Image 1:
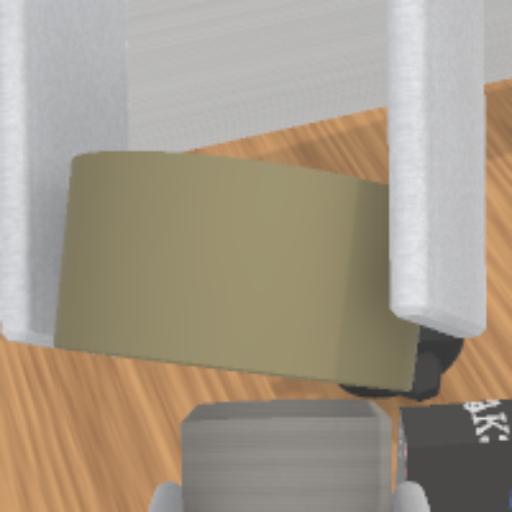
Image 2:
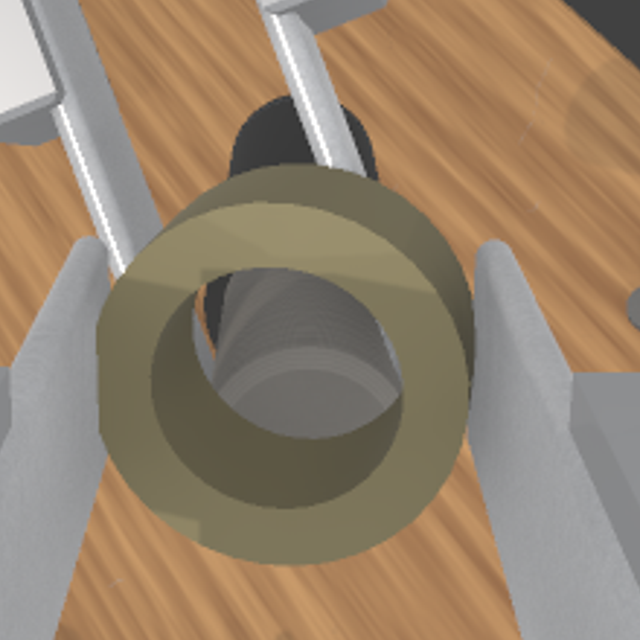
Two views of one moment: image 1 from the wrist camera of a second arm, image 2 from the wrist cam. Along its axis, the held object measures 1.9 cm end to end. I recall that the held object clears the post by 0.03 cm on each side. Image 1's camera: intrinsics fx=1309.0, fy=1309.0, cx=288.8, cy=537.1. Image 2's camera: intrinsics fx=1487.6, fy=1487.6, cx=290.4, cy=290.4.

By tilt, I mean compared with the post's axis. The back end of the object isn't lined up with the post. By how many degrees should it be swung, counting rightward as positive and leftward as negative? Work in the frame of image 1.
-8°

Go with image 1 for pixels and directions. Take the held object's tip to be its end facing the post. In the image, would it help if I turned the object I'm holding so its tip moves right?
Yes

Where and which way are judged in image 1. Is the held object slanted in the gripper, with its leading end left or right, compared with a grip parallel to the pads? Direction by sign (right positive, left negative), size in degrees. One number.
-9

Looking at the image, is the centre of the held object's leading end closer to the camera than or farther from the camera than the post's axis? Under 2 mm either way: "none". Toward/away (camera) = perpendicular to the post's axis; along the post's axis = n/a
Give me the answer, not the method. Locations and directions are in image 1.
closer

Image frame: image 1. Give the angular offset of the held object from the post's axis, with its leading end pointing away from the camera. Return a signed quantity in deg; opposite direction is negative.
+4

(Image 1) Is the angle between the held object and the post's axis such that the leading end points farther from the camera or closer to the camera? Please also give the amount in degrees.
farther, 4 deg
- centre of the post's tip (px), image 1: (285, 403)
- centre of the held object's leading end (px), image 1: (233, 369)
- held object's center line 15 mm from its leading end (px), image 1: (250, 224)
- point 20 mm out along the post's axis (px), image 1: (282, 229)
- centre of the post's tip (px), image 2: (308, 453)
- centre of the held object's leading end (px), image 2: (304, 332)
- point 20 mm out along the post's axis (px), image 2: (309, 531)
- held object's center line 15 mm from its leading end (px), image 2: (281, 377)
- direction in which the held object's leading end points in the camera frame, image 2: [0.16, -0.28, 0.95]
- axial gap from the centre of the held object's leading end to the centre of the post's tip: 3.0 mm
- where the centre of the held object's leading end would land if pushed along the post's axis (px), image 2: (304, 323)
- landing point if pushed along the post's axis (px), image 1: (234, 398)

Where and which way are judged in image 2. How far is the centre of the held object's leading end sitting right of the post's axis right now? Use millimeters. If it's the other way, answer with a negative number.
-0.2

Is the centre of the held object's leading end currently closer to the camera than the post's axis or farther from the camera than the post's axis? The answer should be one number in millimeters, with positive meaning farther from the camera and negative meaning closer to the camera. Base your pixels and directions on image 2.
-15.6

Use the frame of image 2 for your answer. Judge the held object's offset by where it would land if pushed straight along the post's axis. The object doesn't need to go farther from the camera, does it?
Yes, it does.
